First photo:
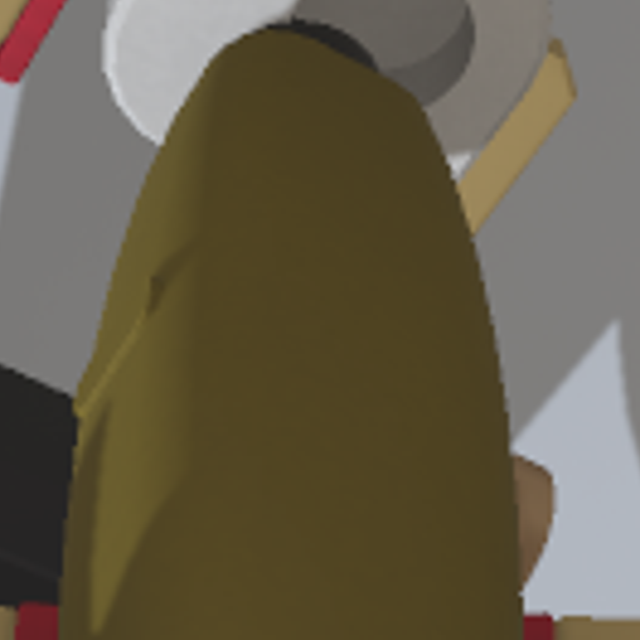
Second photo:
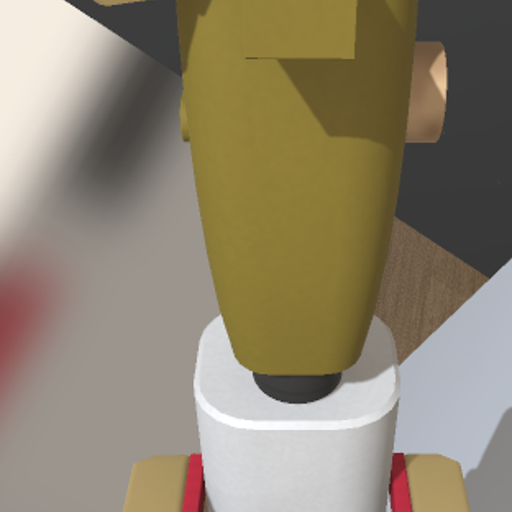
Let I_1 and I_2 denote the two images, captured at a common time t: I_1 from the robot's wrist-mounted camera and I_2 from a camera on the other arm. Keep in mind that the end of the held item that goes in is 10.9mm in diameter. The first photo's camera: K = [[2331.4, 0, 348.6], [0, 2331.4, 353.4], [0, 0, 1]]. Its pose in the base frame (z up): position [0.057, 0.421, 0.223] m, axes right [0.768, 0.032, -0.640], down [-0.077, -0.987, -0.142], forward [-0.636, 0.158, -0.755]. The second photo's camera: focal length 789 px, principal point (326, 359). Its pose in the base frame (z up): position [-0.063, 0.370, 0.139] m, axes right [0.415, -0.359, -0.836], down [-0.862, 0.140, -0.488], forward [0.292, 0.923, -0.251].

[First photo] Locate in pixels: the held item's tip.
(298, 92)
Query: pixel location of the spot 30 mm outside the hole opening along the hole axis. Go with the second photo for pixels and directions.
(321, 120)
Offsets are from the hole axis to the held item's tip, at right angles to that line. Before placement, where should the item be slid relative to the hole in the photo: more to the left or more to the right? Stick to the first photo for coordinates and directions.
It should be slid more to the right.
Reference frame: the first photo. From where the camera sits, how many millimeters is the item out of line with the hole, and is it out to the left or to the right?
5.2 mm, to the left
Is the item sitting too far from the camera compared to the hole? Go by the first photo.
Yes
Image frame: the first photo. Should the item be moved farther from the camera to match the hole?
No
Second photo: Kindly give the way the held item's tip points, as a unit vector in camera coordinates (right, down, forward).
[-0.02, 0.75, 0.66]
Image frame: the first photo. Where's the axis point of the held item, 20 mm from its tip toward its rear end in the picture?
(295, 275)
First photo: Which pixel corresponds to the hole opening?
(382, 37)
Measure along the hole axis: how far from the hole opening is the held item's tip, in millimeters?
0.2 mm
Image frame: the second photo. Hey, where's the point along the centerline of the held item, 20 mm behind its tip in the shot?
(297, 233)
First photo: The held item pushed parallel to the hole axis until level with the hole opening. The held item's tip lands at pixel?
(298, 91)
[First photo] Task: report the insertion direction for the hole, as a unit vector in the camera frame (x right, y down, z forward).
[-0.01, -0.60, 0.80]
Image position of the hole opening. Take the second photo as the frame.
(316, 343)
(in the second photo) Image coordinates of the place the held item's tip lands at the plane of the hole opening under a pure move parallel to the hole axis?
(297, 375)
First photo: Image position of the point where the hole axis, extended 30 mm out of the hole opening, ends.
(393, 322)
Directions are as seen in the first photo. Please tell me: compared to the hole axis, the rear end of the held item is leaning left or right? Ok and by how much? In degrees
0°
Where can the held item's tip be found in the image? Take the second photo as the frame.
(297, 374)
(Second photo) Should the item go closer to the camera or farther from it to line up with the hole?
Farther
